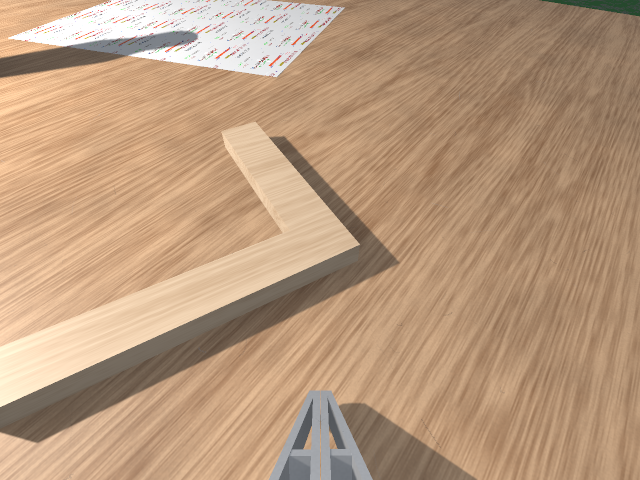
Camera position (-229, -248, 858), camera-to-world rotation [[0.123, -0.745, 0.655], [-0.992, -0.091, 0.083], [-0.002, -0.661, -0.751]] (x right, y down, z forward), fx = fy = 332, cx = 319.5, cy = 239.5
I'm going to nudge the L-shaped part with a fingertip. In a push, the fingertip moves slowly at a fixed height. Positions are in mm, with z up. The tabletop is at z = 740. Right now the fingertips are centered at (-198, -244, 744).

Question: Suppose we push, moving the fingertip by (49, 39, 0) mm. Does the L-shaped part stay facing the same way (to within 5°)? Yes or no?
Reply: Yes
